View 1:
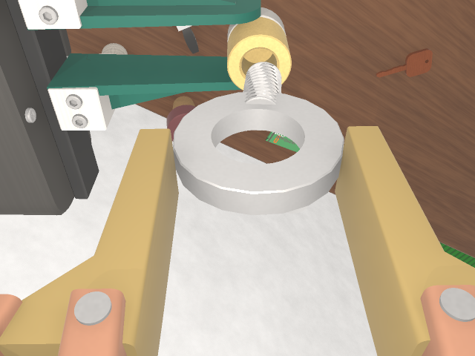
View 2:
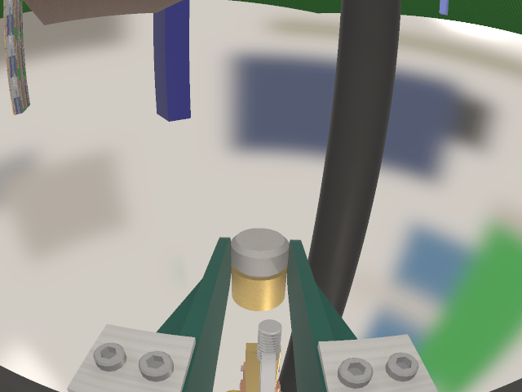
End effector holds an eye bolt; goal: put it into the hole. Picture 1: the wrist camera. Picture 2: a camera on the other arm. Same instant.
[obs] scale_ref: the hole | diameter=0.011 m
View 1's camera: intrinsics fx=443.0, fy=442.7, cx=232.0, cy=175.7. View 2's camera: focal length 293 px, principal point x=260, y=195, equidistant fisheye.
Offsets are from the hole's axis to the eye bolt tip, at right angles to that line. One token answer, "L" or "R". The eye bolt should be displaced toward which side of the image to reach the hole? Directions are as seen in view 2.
L
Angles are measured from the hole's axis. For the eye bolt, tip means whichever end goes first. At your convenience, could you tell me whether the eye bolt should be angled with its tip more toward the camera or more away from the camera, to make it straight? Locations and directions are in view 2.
Toward
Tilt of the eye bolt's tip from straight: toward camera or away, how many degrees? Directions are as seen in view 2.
Away, 6°
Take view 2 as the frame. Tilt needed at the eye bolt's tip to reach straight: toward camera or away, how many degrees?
Toward, 6°
